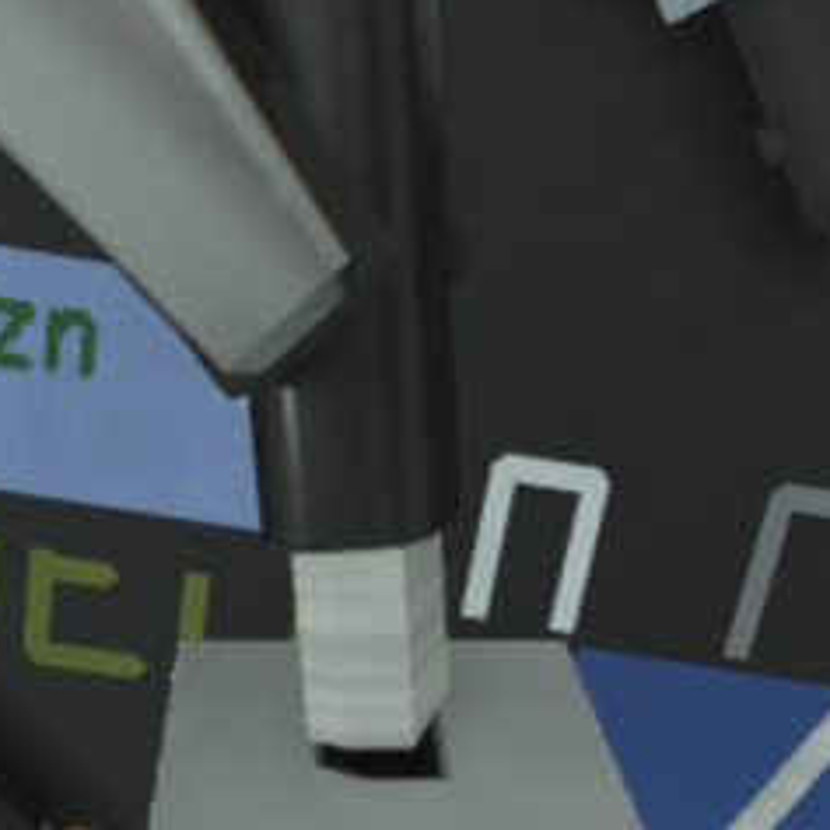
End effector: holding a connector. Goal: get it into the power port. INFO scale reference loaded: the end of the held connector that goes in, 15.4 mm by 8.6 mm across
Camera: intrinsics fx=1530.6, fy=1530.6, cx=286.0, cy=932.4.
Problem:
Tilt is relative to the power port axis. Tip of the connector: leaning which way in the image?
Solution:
Right
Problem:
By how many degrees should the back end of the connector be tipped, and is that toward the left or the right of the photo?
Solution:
6°, toward the right.
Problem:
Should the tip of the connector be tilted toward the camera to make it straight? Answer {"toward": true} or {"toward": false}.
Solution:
{"toward": false}
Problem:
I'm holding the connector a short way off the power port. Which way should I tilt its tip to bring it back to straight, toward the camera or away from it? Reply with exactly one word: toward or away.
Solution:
away
